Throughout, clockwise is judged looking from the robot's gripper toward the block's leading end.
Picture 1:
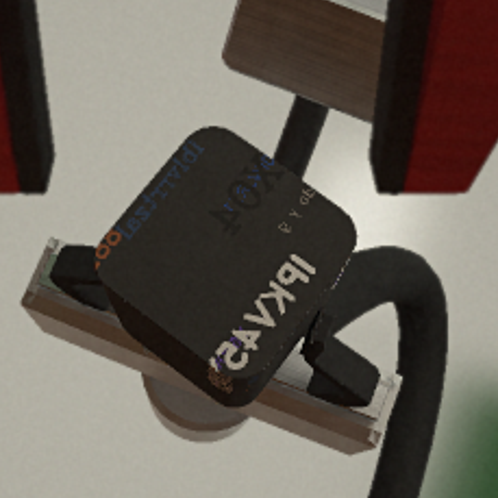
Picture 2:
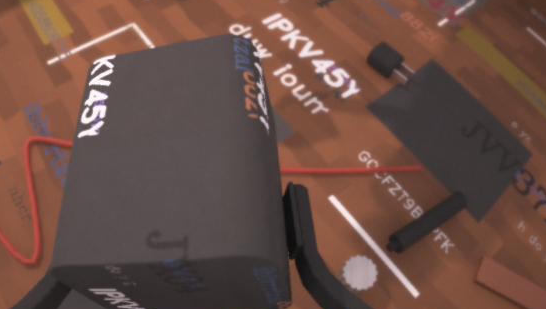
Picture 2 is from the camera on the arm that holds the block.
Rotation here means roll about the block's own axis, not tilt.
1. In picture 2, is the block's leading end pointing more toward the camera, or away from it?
Away
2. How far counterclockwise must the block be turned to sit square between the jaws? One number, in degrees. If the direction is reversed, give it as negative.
-16
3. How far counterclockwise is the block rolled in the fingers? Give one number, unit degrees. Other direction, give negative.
16
